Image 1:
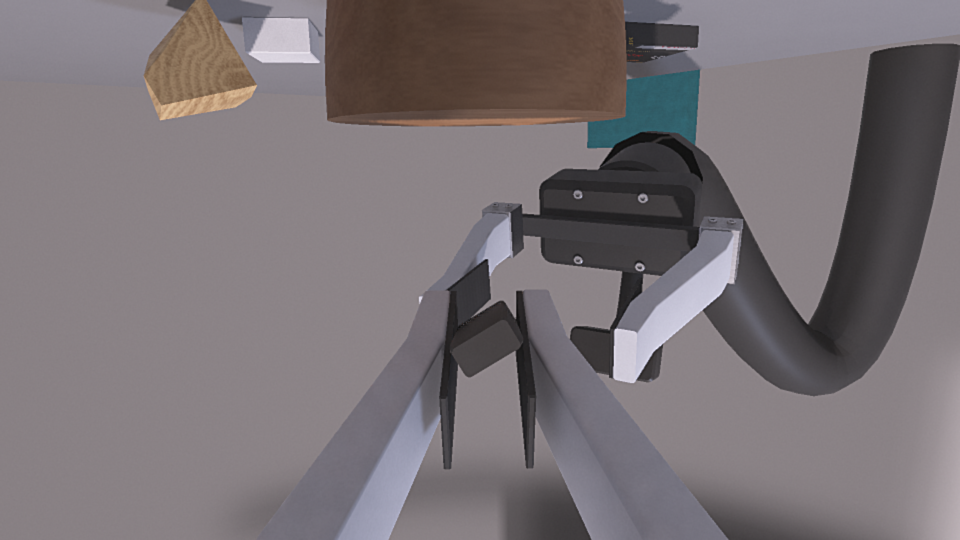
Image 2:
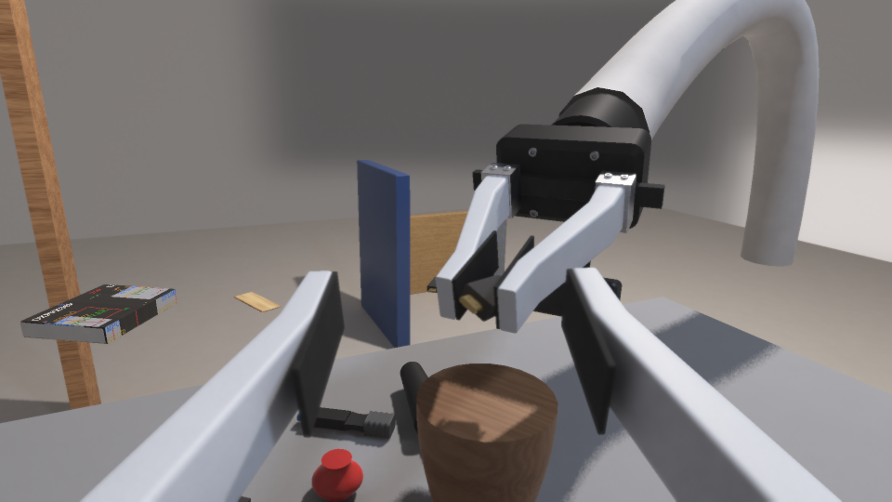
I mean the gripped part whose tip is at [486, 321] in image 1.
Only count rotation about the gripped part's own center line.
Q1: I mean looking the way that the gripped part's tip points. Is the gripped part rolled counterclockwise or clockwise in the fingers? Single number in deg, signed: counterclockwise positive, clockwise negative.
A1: +30
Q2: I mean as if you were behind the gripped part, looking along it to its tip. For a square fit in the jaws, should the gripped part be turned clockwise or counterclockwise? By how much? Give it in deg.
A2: Clockwise, 30°
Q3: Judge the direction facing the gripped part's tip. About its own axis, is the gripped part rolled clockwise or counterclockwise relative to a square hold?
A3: Clockwise
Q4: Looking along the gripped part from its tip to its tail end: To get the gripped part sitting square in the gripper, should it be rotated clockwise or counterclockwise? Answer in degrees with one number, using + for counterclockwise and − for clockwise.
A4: +30
